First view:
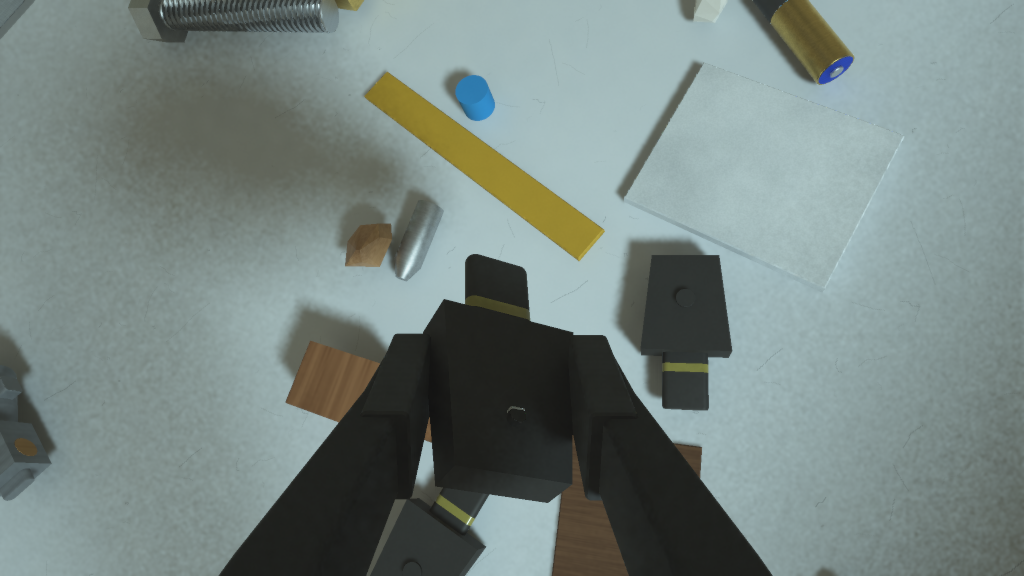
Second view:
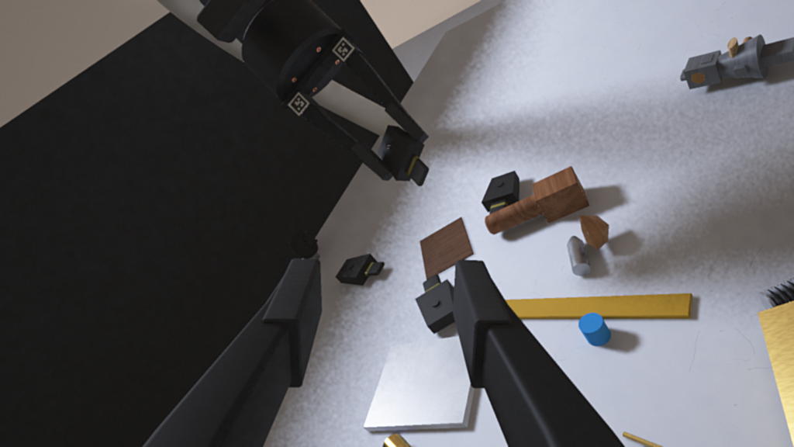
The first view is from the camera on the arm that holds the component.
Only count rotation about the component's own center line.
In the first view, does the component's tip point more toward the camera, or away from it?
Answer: Away
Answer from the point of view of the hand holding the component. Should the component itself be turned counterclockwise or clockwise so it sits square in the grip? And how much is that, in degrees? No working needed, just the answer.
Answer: Counterclockwise, 25°
